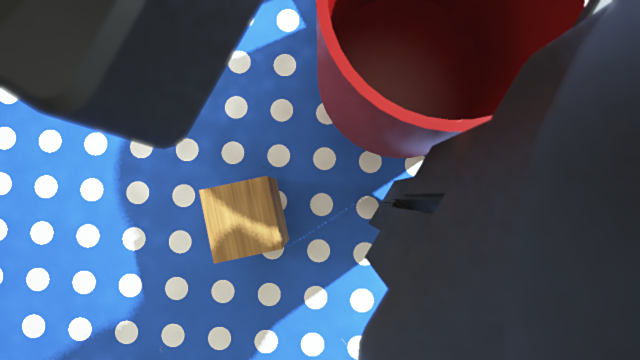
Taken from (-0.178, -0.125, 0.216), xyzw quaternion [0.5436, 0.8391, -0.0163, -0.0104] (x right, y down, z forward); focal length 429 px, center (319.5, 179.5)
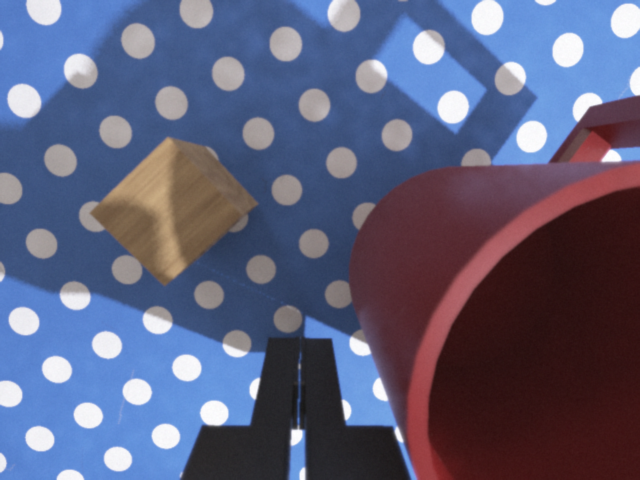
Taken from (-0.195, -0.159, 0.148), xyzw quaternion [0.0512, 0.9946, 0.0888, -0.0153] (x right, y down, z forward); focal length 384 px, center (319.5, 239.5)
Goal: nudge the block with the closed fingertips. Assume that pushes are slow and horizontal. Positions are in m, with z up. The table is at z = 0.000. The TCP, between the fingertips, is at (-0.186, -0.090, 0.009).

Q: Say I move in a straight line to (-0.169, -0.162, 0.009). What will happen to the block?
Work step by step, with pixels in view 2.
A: The push goes from (300, 355) to (230, 172).
In view 2, it goes mostly up.
The center of mass is at (187, 207). Projected to the push's height, it's at (196, 204).
The push's line passes right of the center of mass.
Pushing up, right of the center of mass, turns it counterclockwise.
Answer: It slides, and turns counterclockwise by about 45° (seen from above).
